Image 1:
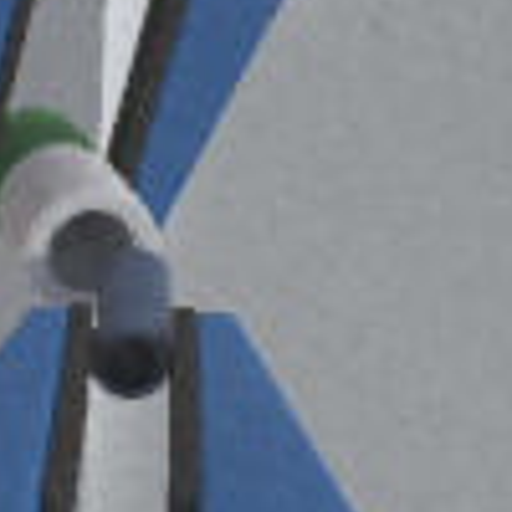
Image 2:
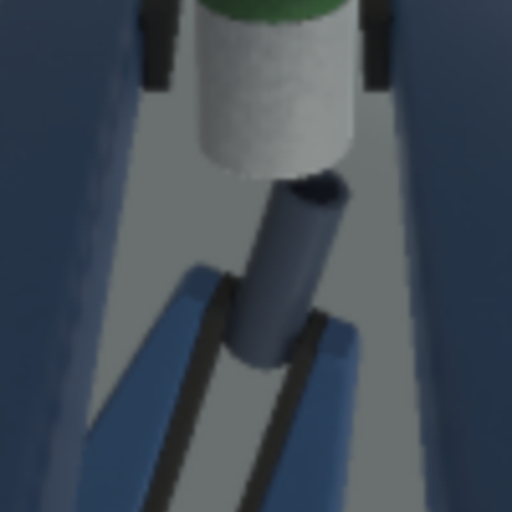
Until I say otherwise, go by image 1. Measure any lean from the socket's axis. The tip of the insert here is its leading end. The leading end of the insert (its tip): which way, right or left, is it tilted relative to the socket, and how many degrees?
Right, 16°
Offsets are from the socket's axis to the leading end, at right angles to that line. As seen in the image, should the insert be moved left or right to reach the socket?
Left
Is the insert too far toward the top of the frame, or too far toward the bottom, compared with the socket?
Too far toward the bottom
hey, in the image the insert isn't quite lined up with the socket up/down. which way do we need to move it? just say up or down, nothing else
up
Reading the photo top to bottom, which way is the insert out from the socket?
Toward the bottom
